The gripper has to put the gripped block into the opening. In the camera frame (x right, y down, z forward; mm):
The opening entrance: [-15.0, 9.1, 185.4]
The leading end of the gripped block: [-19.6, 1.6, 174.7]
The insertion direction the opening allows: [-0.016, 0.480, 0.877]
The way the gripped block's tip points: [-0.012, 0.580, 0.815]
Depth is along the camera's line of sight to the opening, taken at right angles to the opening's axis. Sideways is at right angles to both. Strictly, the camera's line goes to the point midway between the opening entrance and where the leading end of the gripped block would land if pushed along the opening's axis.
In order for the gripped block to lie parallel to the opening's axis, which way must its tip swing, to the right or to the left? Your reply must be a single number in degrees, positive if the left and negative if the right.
-1
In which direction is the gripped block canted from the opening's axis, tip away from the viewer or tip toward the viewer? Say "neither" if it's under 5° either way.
toward
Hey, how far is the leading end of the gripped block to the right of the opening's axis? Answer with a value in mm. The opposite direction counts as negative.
-4
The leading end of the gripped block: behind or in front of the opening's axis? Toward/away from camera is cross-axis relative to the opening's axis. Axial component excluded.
behind
